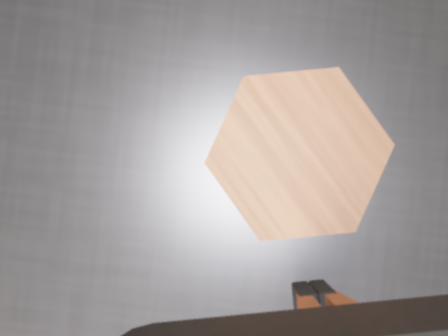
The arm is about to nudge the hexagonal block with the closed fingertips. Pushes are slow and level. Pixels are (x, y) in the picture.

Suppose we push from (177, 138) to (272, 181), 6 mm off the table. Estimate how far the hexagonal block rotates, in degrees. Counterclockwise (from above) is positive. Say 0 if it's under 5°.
31
